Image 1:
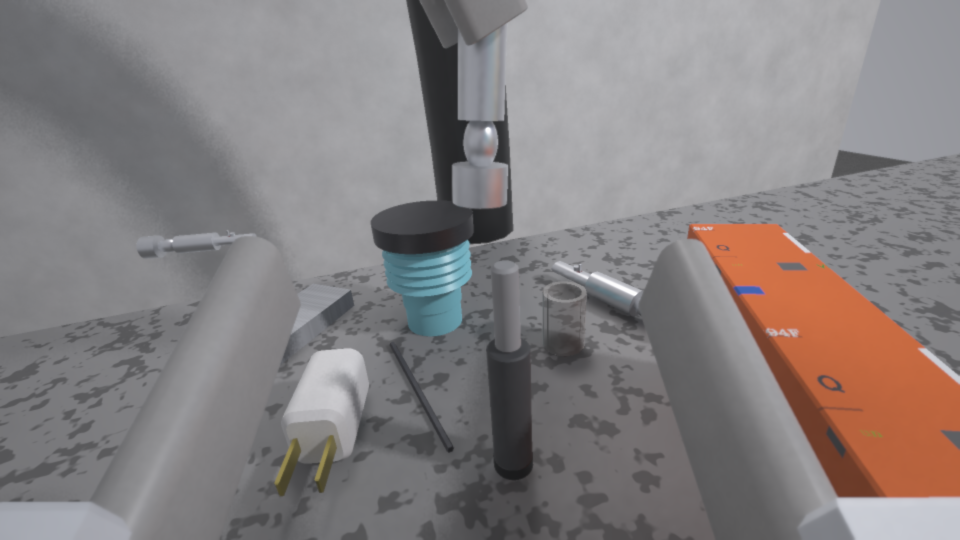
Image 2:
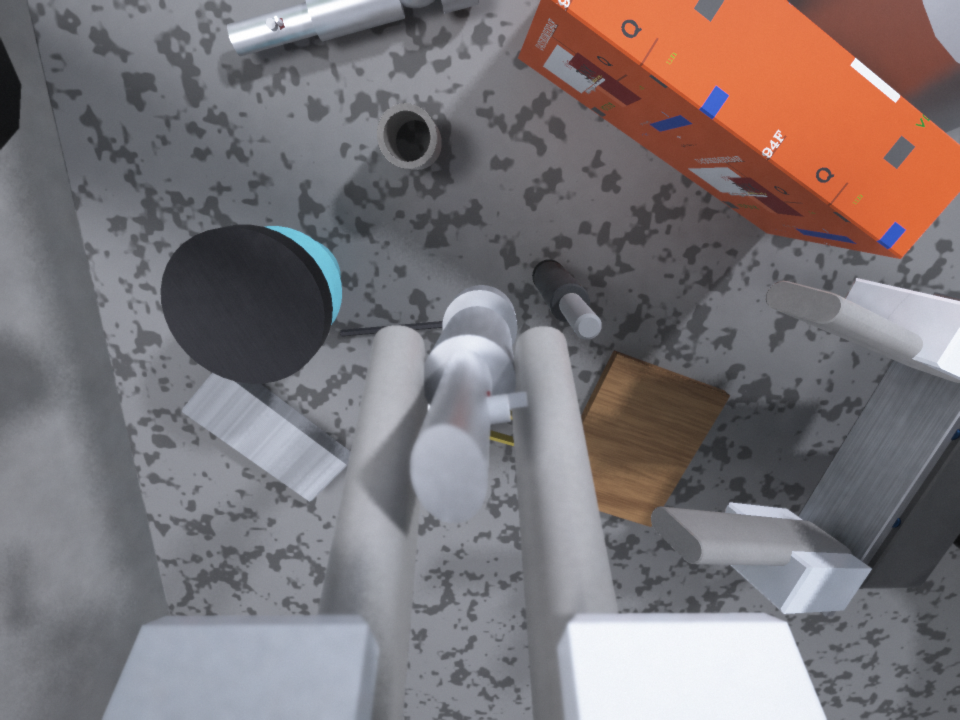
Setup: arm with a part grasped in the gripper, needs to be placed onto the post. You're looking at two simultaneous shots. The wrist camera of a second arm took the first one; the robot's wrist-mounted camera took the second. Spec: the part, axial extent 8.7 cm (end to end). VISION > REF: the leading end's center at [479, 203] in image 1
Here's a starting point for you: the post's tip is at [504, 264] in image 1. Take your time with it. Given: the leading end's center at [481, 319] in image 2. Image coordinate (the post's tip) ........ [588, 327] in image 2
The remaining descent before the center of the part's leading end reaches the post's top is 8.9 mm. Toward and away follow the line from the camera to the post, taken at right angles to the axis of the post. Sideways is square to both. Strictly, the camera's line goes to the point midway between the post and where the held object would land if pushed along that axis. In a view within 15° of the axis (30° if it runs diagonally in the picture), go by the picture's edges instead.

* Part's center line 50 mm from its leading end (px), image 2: [471, 368]
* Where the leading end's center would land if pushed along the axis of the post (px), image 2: [480, 310]
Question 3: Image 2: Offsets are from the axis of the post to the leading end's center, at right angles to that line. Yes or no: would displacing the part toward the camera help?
No
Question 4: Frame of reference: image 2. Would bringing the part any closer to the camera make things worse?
Yes
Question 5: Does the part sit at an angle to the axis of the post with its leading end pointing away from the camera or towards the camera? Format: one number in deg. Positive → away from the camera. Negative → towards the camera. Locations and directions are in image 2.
7
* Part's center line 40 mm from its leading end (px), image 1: [481, 72]
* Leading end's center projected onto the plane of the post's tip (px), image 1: [481, 227]
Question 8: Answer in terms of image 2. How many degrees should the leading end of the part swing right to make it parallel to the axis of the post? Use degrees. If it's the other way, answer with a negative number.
0
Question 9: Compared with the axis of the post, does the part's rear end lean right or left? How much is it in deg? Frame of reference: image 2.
0°
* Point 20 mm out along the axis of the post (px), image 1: [501, 196]
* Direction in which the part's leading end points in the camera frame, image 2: [0.04, -0.25, 0.97]
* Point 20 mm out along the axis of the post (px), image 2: [606, 350]
